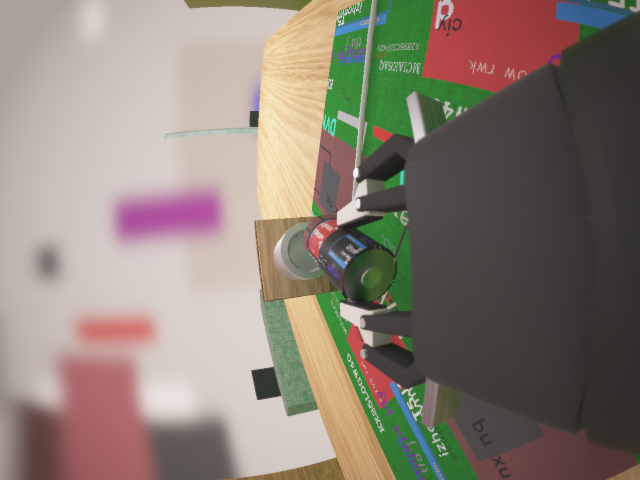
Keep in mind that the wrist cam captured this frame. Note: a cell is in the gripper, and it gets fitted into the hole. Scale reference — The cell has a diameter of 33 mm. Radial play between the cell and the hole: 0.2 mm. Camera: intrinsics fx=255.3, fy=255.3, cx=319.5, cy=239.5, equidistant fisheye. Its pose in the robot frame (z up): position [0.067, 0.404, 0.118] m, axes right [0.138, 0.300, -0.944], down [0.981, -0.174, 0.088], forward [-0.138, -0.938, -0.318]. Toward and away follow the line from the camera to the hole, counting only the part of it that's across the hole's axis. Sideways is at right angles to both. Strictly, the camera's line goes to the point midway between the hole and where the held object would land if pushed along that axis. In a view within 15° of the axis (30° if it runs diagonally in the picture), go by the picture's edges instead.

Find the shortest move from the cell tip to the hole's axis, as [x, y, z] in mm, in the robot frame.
[2.8, 0.0, 0.0]
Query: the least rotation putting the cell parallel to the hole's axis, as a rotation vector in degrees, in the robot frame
[1, 0, 30]
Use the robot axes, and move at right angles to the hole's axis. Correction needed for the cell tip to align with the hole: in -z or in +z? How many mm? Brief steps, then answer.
Move down in the image ≈ 2.6 mm, along [0.93, 0.00, -0.37]
Move away from the camera ≈ -1.1 mm, along [-0.37, 0.00, -0.93]
z: 2.6 × -0.37 + -1.1 × -0.93 = 0.1 mm
So: +z, 0.1 mm
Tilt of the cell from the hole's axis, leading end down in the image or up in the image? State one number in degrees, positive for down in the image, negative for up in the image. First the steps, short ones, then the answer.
Leading end at [325, 237]
50 mm back along its center line: [360, 267]
If it were straight, that would be at [356, 219]
The difference has a component of 44.6 px down in the image
At about 1.92 px/mm, that's 44.6 / 1.92 = 23.2 mm
Its rear end leans asin(23.2 / 50) = 28° that way, so its leading end points up in the image
So: -28
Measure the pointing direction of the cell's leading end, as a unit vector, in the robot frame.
[-0.49, -0.87, 0.02]
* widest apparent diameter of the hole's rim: 39 px
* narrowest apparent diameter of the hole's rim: 37 px
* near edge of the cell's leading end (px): [303, 246]
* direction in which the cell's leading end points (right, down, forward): [-0.35, -0.33, 0.88]
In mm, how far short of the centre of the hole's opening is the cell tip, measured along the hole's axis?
Unclear at this size: about 40 to 63 mm. A closer look would settle it.
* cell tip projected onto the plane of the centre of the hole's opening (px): [308, 247]
